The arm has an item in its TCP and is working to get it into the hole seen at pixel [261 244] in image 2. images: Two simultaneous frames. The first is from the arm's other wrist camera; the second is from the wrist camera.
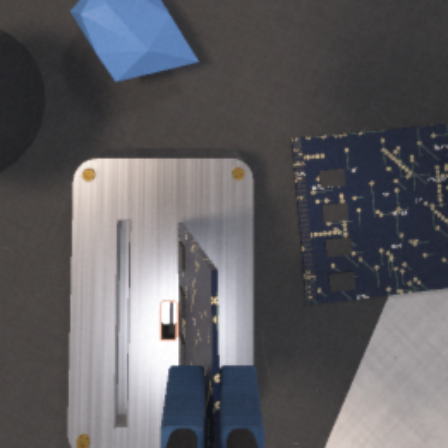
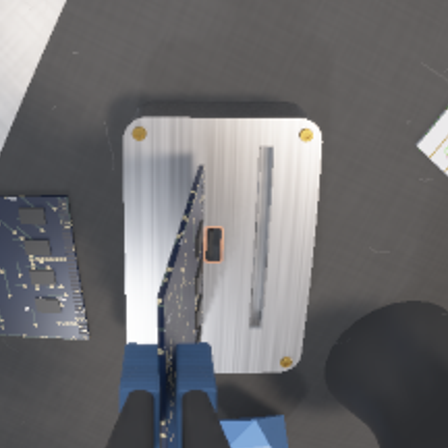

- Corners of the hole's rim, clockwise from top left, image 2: (261, 148), (272, 148), (260, 327), (250, 327)
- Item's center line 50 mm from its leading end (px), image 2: (176, 357)
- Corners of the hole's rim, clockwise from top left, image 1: (118, 221), (129, 221), (126, 425), (115, 425)
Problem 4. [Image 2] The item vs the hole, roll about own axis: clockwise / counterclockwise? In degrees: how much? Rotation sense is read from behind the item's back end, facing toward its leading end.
0°
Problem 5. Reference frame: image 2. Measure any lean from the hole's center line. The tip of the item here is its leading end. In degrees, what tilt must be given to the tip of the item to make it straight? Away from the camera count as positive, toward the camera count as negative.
+6°
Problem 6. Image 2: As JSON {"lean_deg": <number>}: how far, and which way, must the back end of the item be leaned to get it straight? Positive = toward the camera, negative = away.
{"lean_deg": 6}
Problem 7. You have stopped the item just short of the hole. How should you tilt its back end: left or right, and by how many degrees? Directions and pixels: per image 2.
Right, 7°
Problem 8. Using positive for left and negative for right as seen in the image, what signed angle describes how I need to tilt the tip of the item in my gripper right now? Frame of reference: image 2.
7°
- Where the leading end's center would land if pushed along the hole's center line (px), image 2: (201, 247)
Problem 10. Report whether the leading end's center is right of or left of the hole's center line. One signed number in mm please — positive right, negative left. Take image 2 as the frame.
-20
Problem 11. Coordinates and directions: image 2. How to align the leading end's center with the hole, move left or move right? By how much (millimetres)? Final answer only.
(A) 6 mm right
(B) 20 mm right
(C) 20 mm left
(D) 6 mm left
B
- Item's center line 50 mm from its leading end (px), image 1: (203, 396)
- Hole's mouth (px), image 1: (122, 322)
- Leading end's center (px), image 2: (201, 255)
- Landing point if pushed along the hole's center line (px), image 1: (180, 316)
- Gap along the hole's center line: 6 mm
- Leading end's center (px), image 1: (180, 324)
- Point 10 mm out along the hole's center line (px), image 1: (119, 336)
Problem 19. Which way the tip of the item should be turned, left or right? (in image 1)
It should be turned to the right.
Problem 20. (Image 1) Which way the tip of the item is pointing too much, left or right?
It points too much to the left.
